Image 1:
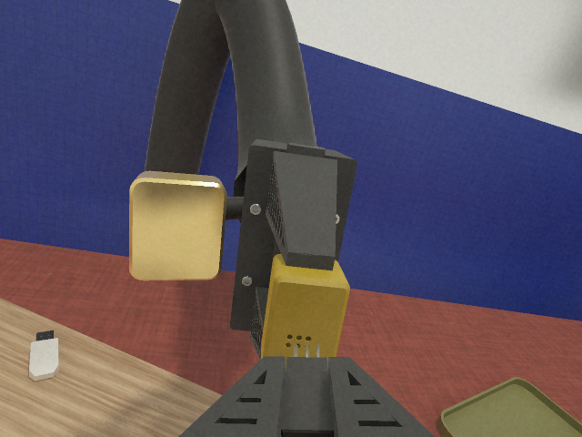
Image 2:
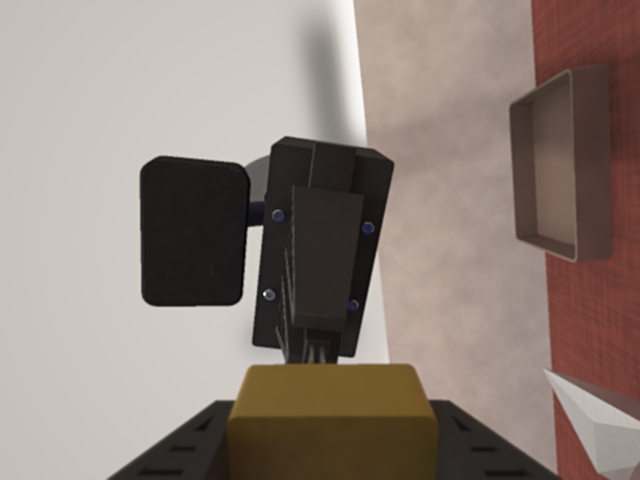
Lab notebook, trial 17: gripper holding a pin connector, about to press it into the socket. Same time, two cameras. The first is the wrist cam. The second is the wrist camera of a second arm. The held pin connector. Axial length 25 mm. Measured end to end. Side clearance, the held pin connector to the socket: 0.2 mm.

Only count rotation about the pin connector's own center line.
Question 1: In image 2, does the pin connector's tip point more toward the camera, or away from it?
toward

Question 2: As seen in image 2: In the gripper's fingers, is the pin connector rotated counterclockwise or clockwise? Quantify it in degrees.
0°

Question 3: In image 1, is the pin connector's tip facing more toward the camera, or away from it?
away

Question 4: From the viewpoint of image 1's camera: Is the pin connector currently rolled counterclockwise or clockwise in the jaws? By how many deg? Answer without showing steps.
0°

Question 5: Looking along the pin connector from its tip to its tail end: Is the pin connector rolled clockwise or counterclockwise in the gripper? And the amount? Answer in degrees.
0°
